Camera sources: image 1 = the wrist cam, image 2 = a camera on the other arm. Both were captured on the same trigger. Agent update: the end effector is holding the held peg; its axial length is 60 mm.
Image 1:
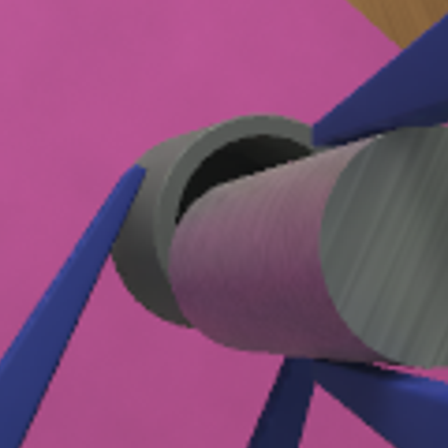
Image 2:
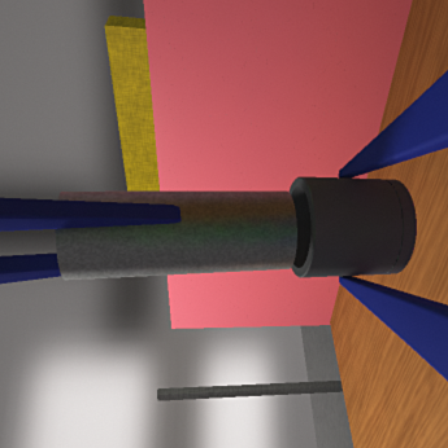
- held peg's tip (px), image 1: [252, 265]
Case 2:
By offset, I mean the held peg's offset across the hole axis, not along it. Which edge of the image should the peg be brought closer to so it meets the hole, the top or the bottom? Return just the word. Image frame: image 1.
top
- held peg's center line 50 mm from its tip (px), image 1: [395, 250]
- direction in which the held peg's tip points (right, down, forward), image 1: [-0.28, 0.02, 0.96]
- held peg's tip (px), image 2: [286, 230]
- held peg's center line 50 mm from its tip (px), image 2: [104, 234]
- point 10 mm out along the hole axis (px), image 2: [266, 227]
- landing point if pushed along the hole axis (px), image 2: [303, 230]
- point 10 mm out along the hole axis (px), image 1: [288, 226]
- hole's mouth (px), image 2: [297, 227]
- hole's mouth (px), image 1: [265, 227]
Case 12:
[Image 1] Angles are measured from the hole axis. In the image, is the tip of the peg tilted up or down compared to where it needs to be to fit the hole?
down
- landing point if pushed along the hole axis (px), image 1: [241, 264]
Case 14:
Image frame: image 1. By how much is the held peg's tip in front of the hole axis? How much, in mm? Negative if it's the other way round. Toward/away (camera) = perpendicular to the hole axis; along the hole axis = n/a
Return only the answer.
4
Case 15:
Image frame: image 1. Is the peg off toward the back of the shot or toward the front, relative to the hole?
Toward the front
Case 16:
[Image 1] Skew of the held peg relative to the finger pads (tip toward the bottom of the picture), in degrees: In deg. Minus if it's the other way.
2
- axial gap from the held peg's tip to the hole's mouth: 5 mm
